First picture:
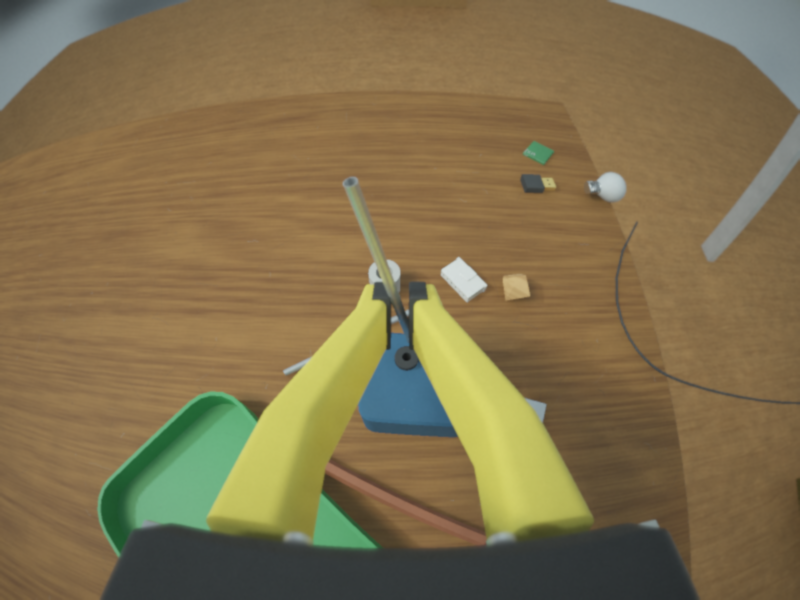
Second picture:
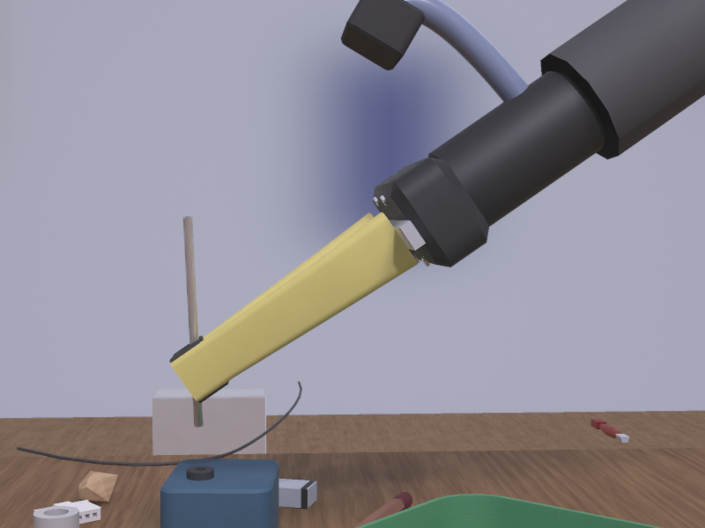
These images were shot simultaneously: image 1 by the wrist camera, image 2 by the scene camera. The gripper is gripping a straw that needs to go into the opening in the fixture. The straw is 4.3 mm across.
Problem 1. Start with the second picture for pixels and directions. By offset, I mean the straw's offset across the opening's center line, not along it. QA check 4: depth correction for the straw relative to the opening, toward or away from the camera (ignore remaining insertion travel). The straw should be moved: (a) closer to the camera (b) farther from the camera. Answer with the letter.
a

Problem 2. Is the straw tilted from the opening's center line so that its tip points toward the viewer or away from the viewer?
away

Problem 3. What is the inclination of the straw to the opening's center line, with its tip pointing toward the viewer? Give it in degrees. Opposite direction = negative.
-11

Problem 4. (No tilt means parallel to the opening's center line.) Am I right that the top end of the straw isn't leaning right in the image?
Yes

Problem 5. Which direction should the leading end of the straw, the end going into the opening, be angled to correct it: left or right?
left
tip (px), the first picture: (411, 339)
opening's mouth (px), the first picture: (406, 356)
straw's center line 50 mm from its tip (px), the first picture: (389, 283)
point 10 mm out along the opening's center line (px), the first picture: (406, 349)
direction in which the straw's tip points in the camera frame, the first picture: [0.19, 0.52, 0.83]
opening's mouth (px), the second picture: (200, 469)
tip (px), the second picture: (198, 425)
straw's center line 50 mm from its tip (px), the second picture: (193, 326)
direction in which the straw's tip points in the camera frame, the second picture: [0.01, 0.97, 0.24]
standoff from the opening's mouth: 0.0208 m
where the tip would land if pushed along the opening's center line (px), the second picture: (198, 468)
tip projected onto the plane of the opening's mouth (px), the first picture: (410, 355)
